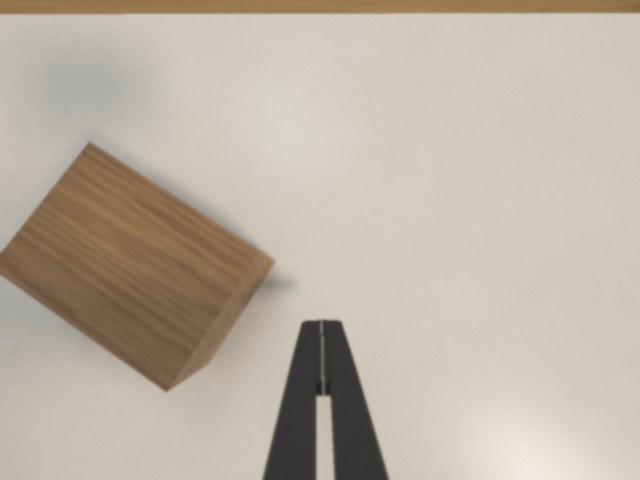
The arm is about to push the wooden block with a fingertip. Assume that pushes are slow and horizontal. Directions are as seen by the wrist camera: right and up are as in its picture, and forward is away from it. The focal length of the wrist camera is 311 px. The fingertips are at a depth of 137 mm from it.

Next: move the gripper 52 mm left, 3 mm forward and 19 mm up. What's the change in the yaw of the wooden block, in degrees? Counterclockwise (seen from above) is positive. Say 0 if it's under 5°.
0

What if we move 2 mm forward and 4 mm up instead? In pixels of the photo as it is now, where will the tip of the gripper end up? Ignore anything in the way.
(321, 315)

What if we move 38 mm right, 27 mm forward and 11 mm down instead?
(394, 332)
